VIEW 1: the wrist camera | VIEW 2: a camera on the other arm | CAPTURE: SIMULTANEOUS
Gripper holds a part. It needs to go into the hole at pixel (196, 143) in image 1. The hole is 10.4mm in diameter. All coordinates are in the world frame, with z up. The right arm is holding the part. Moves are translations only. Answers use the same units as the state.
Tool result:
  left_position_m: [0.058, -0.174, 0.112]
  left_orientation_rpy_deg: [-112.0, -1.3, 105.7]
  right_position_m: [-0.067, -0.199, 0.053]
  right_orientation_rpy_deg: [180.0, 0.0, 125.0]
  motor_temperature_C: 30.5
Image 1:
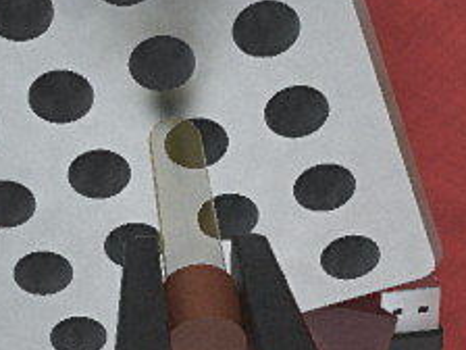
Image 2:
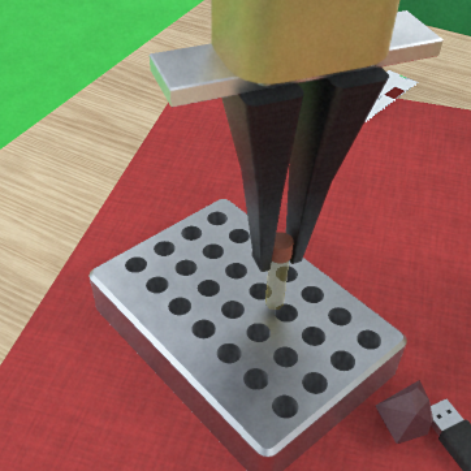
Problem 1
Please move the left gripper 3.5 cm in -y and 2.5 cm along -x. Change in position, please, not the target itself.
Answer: [-0.025, -0.035, 0.000]
